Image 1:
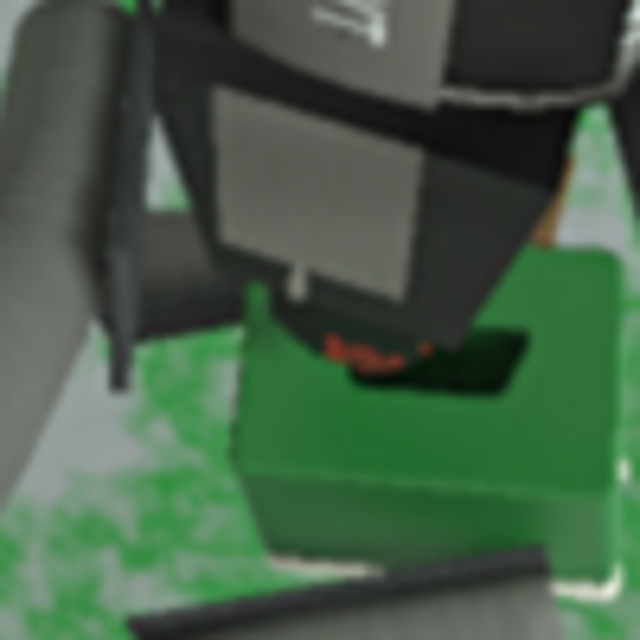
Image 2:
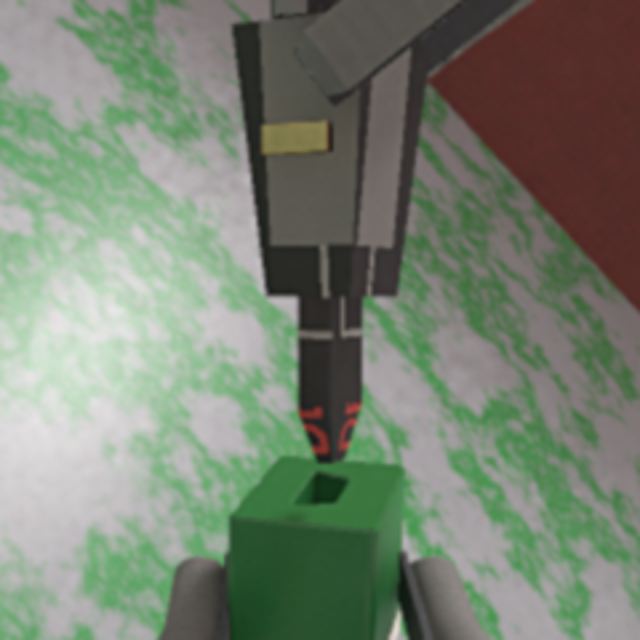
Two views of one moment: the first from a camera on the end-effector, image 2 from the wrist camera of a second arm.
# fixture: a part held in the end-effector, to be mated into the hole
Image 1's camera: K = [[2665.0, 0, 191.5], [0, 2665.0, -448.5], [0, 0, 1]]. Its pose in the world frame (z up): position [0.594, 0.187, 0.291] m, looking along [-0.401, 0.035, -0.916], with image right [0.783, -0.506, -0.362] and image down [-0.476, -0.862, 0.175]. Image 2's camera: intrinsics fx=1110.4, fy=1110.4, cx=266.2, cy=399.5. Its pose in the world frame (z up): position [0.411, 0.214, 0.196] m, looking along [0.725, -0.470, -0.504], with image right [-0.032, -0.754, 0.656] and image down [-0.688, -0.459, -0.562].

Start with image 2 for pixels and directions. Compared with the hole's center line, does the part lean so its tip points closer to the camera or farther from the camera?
Closer
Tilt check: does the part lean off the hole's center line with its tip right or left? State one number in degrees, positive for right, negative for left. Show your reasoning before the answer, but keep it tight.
Tip at (332, 460)
30 mm back along its center line: (334, 209)
If it were straight, that would be at (338, 209)
The difference has a component of 3.6 px left
At about 8.61 px/mm, that's 3.6 / 8.61 = 0.4 mm
Its rear end leans asin(0.4 / 30) = 1° that way, so its tip points right
Final answer: +1
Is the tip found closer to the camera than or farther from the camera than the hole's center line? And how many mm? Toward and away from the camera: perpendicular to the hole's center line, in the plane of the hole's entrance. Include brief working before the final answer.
Image 2: tip at (332, 460), hole at (322, 488)
Image 1: tip at (343, 352), hole at (428, 356)
Let g be the gap along the axis, d the offset away from image 2's camera, and s the offset to the right in image 2
s ≈ 1.1 mm
In image 2 it looks 3.4 mm out along the axis: 0.95 g + 0.31 d = 3.4
In image 1 it looks -5.7 mm across the axis (right is positive): 1.0 d - 0.06 s = -5.7
Solving: g = 5.4 mm, d = -5.6 mm
Final answer: 5.6 mm closer
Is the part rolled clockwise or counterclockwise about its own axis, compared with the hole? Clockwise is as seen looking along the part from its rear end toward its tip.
Clockwise
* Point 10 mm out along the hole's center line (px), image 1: (418, 303)
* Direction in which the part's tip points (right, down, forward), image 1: [0.00, 0.62, 0.79]
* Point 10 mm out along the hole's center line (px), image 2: (324, 412)
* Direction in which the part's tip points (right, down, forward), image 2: [0.00, 0.99, 0.10]
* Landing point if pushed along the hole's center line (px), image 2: (331, 503)
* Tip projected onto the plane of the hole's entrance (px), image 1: (349, 380)
